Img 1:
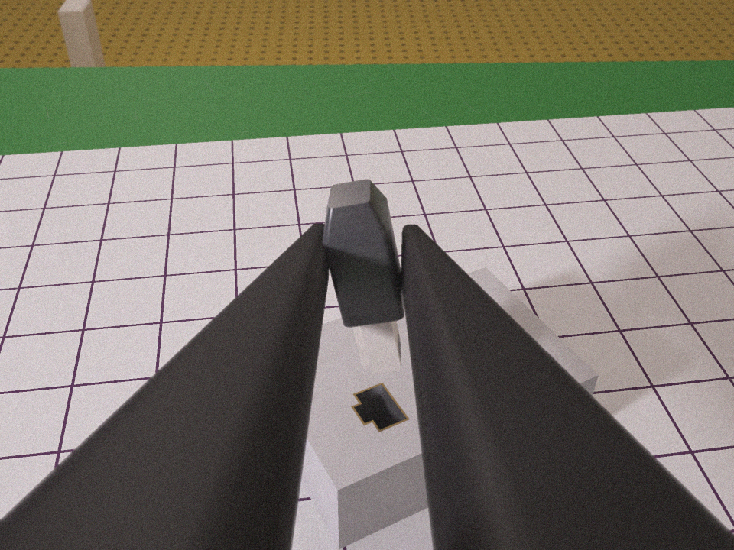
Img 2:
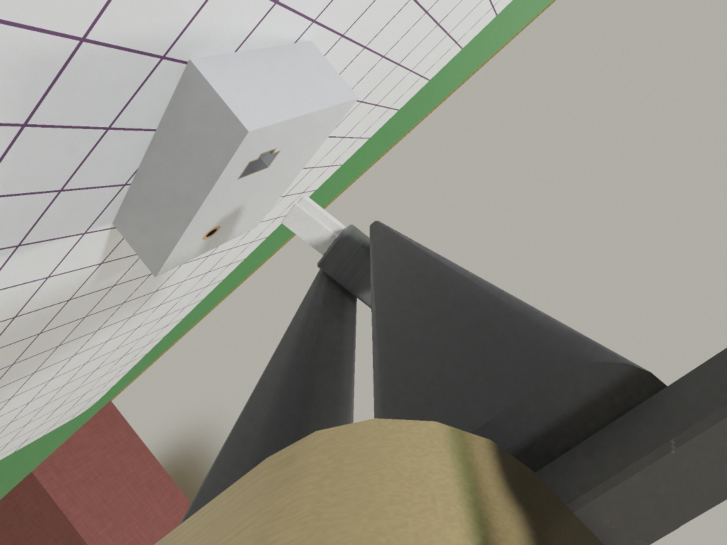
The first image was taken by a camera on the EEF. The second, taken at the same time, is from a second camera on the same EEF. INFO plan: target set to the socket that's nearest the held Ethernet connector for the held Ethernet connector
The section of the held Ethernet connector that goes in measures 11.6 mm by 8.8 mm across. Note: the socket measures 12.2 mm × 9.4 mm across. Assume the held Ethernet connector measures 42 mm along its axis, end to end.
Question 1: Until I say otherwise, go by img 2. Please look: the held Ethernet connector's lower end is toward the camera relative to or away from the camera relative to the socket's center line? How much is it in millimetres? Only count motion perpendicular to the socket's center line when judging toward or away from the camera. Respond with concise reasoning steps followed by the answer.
Img 2: leading end at (292, 211), socket at (259, 164)
Img 1: leading end at (386, 356), socket at (380, 406)
Let g be the gap along the axis, d the offset away from img 2's camera, and s the offset to the right in img 2
s ≈ -0.9 mm
In img 2 it looks 15.8 mm out along the axis: 0.95 g + 0.3 d = 15.8
In img 1 it looks 11.1 mm out along the axis: 0.66 g + 0.73 d + 0.17 s = 11.1
Solving: g = 16.5 mm, d = 0.5 mm
Answer: away, 0.5 mm
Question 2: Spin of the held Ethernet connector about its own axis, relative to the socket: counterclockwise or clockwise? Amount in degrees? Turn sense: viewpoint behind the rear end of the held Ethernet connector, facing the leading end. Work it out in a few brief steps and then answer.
Across its leading end, its midline runs from (284, 223) to (301, 198)
Matched to the socket, that would run from (286, 220) to (299, 200)
So it's rolled about 28° clockwise
Answer: clockwise, 28 degrees
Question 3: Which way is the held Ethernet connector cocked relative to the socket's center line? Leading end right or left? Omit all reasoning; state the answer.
left
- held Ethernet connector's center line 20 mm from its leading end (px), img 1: (370, 283)
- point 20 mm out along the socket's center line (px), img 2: (302, 218)
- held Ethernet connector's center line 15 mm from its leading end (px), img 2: (334, 243)
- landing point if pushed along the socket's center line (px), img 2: (257, 167)
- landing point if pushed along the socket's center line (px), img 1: (384, 405)
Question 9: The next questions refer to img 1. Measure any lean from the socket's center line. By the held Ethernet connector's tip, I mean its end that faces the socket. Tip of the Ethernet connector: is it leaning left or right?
Right.
